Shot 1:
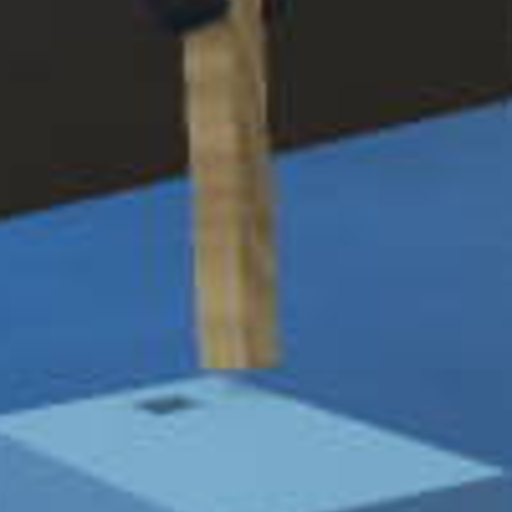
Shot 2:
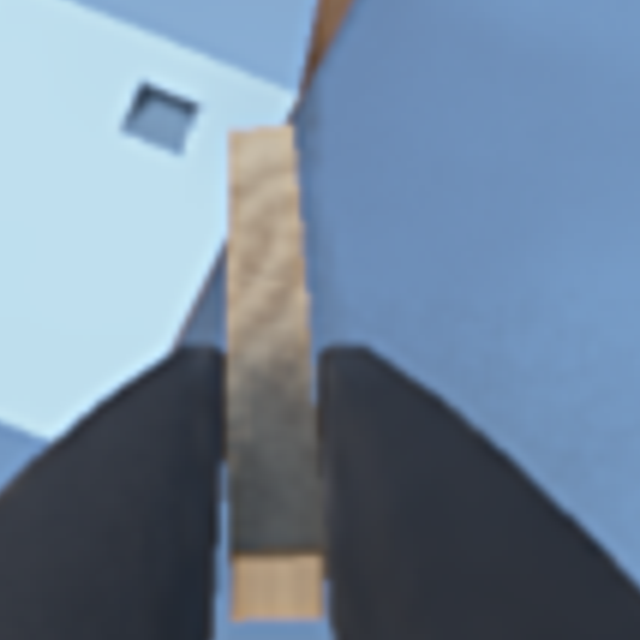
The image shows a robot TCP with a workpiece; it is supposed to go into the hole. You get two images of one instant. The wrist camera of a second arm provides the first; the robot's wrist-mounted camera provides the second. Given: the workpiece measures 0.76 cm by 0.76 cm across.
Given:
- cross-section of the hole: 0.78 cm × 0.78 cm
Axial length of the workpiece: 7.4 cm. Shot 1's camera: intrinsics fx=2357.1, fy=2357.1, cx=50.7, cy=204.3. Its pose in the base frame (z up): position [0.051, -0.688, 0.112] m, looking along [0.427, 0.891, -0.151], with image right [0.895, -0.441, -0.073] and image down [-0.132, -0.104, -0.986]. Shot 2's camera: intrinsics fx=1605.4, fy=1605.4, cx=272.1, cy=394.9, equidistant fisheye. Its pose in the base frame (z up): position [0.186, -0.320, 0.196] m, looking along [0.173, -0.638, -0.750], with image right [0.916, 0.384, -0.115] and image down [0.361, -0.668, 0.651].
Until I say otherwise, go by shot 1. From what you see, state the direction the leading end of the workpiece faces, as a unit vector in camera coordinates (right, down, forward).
[0.05, 1.00, -0.01]

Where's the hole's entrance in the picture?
(171, 404)

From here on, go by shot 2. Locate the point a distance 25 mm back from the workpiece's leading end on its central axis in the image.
(264, 265)

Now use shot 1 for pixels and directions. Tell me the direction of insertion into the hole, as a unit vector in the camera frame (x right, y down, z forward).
[0.07, 0.99, 0.15]

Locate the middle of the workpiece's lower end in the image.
(239, 369)

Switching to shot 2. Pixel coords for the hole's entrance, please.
(161, 120)

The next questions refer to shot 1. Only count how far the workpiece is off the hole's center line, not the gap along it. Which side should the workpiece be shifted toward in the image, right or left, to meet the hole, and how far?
Left, 9.3 mm

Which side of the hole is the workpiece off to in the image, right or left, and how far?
Right, 9.3 mm

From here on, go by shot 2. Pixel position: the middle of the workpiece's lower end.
(259, 154)

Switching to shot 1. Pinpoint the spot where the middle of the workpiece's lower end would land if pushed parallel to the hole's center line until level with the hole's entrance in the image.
(240, 386)

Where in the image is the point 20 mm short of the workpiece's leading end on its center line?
(232, 221)

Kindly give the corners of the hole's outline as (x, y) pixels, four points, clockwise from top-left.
(131, 403), (182, 394), (212, 404), (159, 414)

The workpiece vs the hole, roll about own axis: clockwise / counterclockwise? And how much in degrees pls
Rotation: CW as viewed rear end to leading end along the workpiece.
24° counterclockwise

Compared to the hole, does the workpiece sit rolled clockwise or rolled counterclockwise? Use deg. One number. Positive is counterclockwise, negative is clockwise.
24

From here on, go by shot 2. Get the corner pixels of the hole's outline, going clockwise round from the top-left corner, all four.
(141, 81), (203, 107), (180, 158), (119, 133)

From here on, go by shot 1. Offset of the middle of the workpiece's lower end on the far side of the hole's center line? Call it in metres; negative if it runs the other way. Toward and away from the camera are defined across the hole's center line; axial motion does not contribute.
0.0079

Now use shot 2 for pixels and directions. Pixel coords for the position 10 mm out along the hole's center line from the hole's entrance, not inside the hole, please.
(145, 166)

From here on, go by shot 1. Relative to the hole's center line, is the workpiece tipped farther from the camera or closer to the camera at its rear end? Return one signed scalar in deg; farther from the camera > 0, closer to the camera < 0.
10

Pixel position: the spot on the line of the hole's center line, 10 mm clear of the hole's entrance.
(166, 329)

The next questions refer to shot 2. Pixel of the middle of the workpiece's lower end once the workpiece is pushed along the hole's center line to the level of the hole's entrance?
(262, 143)

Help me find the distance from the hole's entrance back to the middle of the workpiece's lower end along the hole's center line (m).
0.0023
